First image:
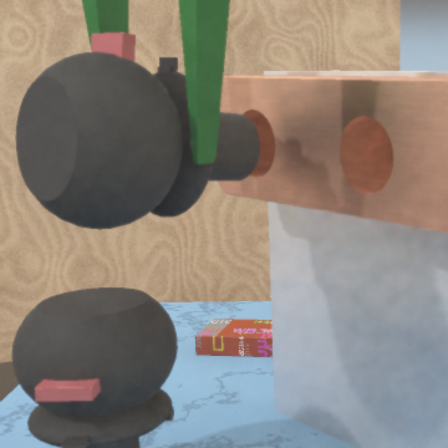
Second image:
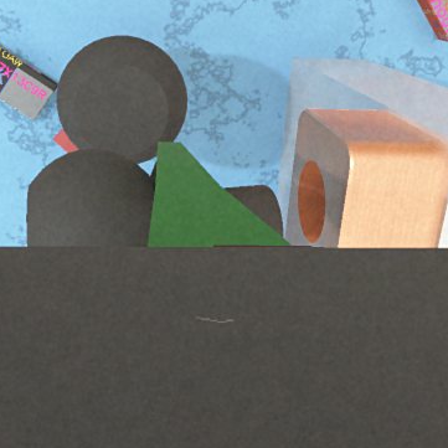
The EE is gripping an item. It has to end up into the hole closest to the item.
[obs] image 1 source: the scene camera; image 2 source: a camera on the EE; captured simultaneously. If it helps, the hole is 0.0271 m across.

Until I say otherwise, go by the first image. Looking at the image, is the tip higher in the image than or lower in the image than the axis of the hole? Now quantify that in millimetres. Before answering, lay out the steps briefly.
Tip at (239, 147), hole at (254, 143)
Gap along the axis ≈ 12.9 mm
Pushed straight in, it lands at (266, 145)
Its miss has a component of 2.6 px down in the image
Scale that way ≈ 2.53 px/mm
Offset = 2.6 / 2.53 = 1.0 mm
Answer: Lower, 1.0 mm
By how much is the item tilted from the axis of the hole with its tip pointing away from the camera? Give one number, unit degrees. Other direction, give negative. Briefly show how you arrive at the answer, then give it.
Tip at (239, 147)
50 mm back along its center line: (121, 142)
If it were straight, that would be at (117, 158)
The difference has a component of 5.0 px closer to the camera
At about 1.45 px/mm, that's 5.0 / 1.45 = 3.4 mm
Its rear end leans asin(3.4 / 50) = 4° that way, so its tip points farther from the camera
Answer: 4
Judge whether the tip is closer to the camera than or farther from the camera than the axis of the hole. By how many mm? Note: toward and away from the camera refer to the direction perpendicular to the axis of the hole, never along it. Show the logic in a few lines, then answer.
The first image: tip at (239, 147), hole at (254, 143)
The second image: tip at (269, 222), hole at (310, 201)
Let g be the gap along the axis, d the offset away from the first image's camera, and s the offset downward in the first image
s ≈ 1.0 mm
In the first image it looks 5.7 mm out along the axis: 0.81 g + 0.59 d = 5.7
In the second image it looks 7.2 mm across the axis (down is positive): -0.96 d - 0.29 s = 7.2
Solving: g = 12.7 mm, d = -7.8 mm
Answer: Closer, 7.8 mm
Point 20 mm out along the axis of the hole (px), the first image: (211, 147)
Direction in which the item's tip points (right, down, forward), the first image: [0.64, -0.03, 0.77]
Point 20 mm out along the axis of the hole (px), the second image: (250, 200)
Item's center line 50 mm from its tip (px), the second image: (119, 237)
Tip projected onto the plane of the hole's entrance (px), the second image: (307, 222)
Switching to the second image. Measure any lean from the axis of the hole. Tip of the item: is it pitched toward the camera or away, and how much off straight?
Away, 4°
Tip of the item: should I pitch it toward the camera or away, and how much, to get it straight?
Toward, 4°
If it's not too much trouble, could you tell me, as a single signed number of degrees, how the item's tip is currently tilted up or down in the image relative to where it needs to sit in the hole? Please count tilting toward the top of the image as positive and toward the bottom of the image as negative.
+6°
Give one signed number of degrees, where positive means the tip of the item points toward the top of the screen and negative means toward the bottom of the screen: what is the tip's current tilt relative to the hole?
6
